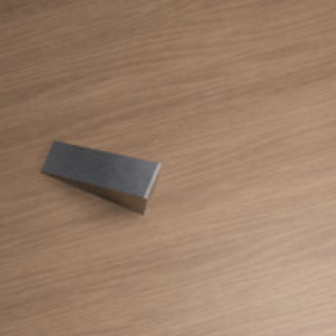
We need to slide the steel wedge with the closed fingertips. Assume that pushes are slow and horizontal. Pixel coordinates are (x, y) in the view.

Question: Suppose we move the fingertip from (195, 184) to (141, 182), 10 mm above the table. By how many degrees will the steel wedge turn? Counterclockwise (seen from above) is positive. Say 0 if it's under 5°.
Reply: 0
